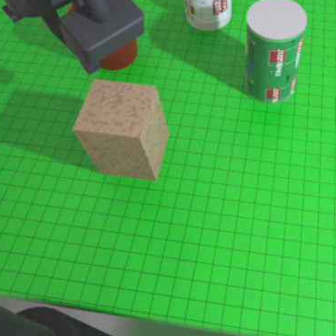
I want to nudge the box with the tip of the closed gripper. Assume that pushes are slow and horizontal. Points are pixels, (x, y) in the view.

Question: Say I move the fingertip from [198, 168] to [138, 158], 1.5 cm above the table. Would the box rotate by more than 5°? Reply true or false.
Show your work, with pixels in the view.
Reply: In the view, it goes mostly left.
The center of mass is at [126, 132]. Projected to the push's height, it's at [133, 147].
The push's line passes below the center of mass.
Pushing left, below the center of mass, turns it clockwise.
Answer: true
